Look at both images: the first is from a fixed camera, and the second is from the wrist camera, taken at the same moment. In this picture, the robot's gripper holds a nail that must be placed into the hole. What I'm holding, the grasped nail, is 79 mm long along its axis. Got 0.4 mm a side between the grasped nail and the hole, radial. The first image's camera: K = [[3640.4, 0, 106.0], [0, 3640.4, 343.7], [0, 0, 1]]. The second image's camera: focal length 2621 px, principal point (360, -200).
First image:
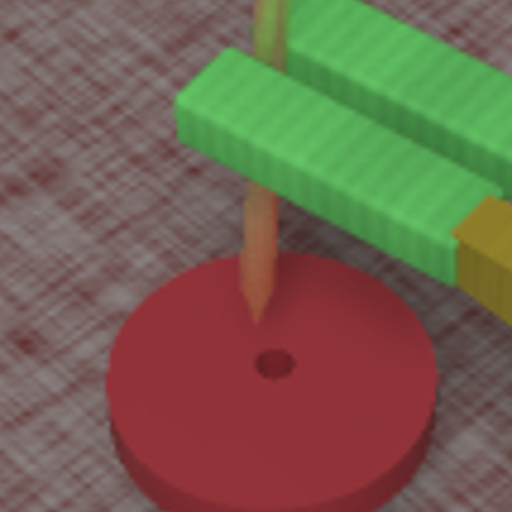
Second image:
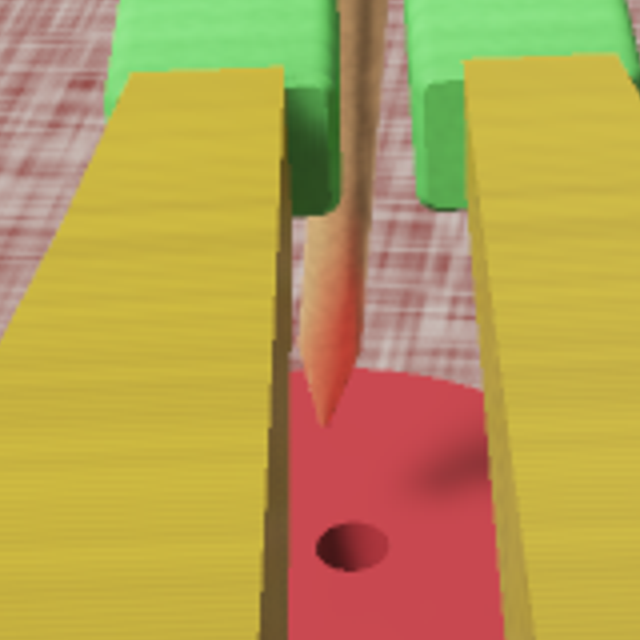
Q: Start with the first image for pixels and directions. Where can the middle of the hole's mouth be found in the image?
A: (274, 364)
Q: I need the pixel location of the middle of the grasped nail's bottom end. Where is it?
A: (256, 320)
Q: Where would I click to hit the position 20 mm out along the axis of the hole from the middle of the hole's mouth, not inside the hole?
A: (271, 263)
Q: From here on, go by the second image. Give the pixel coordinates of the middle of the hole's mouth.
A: (352, 546)
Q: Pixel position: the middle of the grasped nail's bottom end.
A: (324, 424)
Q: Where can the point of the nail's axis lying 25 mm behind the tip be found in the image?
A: (347, 100)
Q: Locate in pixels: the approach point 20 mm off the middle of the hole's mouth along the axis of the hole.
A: (339, 300)
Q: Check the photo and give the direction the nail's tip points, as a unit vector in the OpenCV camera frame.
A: [-0.06, 0.92, 0.40]
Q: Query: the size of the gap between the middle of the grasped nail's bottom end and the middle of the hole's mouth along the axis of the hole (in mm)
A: 9.1 mm
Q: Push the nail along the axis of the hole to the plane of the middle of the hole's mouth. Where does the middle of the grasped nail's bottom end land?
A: (330, 532)
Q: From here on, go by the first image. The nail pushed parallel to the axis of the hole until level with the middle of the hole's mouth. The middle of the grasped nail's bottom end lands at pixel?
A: (257, 365)
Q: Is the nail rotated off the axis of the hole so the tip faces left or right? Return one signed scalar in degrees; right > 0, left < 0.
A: -4
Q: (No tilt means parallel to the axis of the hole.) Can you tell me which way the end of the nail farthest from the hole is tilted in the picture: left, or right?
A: Right
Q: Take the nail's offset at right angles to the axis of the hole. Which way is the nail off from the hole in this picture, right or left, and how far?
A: Left, 2.2 mm
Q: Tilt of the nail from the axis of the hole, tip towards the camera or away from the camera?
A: Towards
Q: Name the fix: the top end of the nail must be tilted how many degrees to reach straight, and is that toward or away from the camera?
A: 5 degrees toward the camera
